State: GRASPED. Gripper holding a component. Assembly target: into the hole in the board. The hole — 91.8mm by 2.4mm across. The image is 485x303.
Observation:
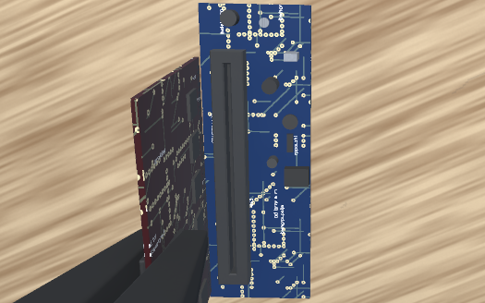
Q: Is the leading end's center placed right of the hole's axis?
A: No
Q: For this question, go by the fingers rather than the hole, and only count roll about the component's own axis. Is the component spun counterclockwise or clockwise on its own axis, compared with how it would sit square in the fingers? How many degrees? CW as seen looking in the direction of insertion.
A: 0°
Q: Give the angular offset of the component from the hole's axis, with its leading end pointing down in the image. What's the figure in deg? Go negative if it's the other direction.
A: -3
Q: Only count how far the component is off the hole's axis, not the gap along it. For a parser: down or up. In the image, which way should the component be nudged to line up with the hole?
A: down
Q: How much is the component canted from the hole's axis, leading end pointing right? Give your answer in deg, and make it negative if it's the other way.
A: -4
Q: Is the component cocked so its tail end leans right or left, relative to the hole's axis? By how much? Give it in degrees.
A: 4° right
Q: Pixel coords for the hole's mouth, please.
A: (229, 173)
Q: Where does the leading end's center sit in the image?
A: (203, 181)
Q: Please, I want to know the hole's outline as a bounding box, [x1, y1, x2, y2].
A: [223, 68, 235, 270]
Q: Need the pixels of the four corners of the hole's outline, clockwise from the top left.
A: (223, 68), (229, 68), (235, 270), (229, 270)
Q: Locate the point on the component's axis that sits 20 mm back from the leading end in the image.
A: (189, 206)
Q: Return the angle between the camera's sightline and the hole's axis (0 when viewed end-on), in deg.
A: 24
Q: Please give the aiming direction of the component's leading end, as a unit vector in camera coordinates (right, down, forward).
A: [-0.07, -0.24, 0.97]
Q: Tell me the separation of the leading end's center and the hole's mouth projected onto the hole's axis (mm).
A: 25.4
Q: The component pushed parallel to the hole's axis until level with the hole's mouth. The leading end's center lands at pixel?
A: (221, 158)
